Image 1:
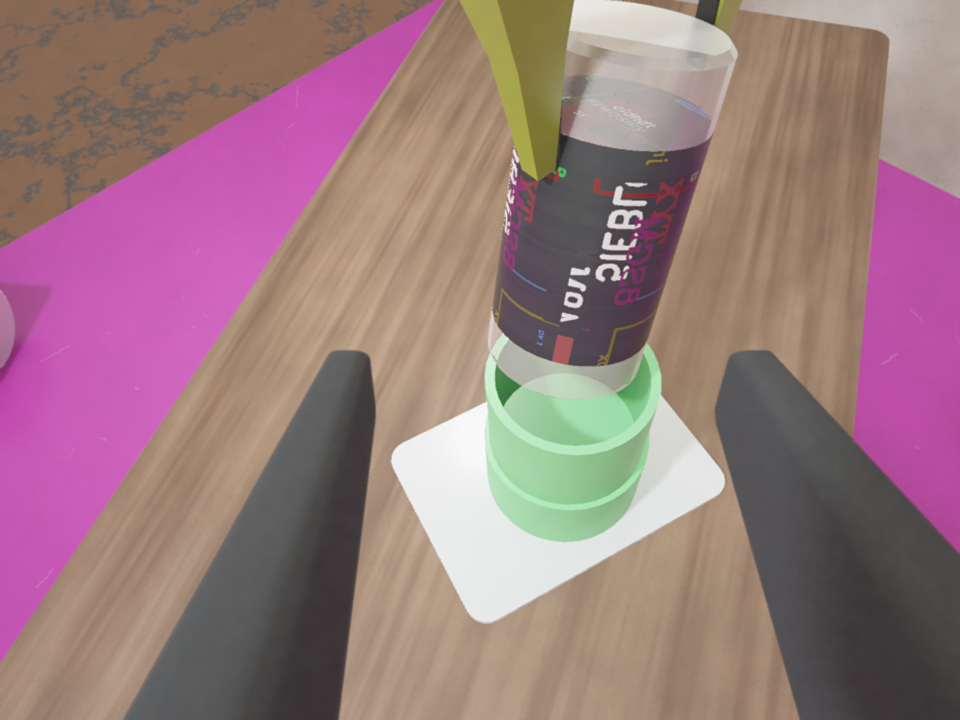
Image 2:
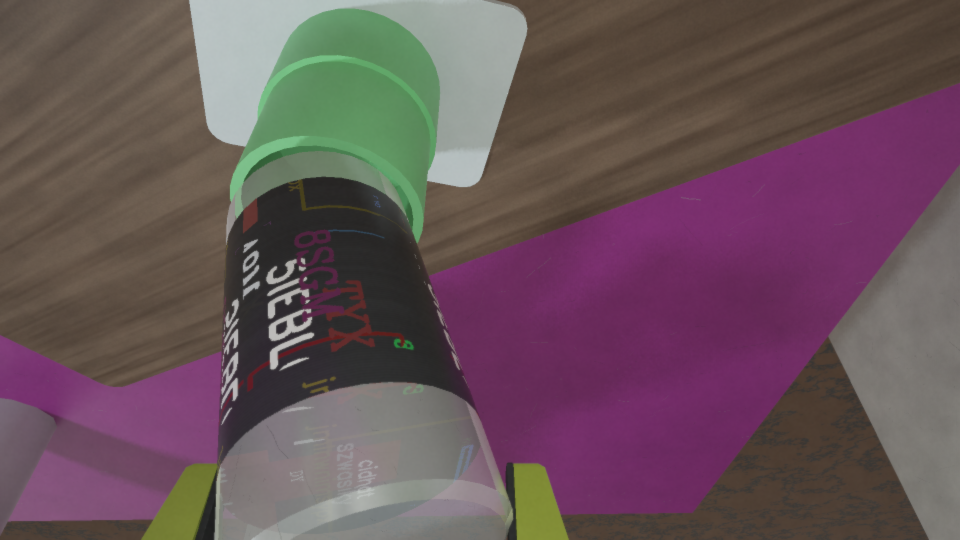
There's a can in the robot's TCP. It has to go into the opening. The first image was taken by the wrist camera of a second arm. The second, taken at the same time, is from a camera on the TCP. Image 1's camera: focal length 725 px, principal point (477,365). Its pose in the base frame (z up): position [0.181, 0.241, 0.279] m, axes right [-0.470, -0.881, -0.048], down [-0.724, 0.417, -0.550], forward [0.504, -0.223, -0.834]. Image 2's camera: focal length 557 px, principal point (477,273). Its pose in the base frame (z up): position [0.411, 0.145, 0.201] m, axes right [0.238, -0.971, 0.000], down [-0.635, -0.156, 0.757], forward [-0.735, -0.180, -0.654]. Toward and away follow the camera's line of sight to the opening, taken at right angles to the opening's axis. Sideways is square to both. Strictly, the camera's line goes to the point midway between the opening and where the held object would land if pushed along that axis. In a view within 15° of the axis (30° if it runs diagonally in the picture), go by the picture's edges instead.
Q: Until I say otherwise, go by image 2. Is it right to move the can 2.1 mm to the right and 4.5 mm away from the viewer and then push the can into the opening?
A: No. Tilt the can's tail end 13 deg to the left and 13 deg away from the viewer, pivoting on its leading end. Then make that move, and slide it straight in.
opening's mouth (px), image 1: (572,376)
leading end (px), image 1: (562,352)
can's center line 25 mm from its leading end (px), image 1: (576,288)
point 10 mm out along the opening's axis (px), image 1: (574,359)
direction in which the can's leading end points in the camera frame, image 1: [-0.10, 0.76, 0.64]
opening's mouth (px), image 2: (329,215)
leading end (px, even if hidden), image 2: (319,223)
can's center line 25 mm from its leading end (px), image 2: (328,279)
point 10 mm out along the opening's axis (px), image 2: (323,238)
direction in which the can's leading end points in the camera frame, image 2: [-0.30, -0.64, 0.71]
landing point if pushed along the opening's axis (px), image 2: (324,203)
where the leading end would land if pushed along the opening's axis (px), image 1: (561,367)
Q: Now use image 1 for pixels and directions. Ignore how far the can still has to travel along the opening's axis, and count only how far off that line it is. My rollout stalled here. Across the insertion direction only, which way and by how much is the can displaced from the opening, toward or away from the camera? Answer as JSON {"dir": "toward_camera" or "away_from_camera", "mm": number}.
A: {"dir": "away_from_camera", "mm": 2.9}
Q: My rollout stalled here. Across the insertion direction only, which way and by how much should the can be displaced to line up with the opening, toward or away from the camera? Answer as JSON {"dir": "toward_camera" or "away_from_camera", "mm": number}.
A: {"dir": "toward_camera", "mm": 2.9}
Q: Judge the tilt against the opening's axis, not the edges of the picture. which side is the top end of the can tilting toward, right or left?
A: right
